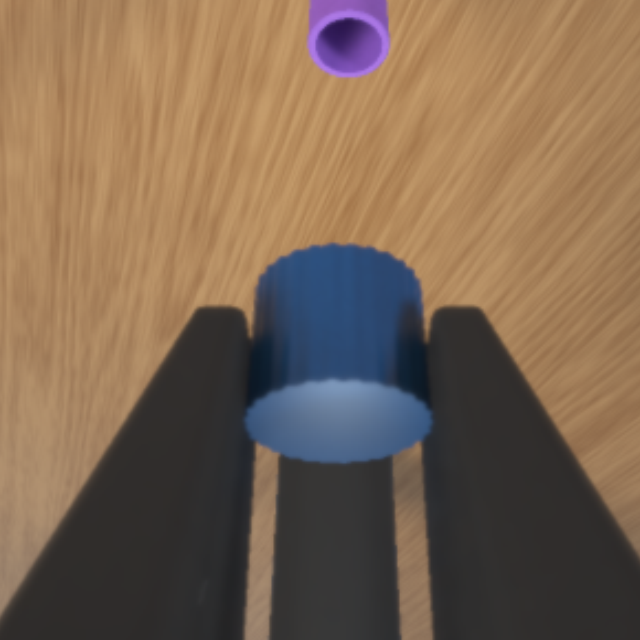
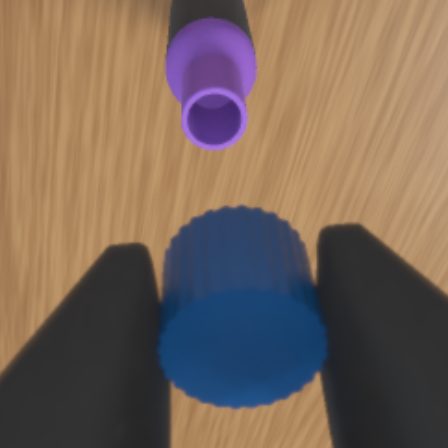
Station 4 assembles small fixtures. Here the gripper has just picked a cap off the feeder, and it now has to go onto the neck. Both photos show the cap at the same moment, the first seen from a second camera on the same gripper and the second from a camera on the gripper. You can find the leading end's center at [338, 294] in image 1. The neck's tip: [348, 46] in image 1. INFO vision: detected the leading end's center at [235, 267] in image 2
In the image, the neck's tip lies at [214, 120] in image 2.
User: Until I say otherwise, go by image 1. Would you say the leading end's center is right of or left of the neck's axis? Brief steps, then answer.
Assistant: Leading end at [338, 294], neck at [348, 46]
Gap along the axis ≈ 41.3 mm
Pushed straight on, it lands at [338, 46]
Its miss has a component of 10.2 px left
Scale that way ≈ 7.27 px/mm
Offset = 10.2 / 7.27 = 1.4 mm
So: left
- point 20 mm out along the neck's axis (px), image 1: [350, 148]
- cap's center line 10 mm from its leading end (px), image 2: [240, 324]
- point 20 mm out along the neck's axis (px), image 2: [217, 178]
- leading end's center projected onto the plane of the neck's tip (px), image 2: [222, 119]
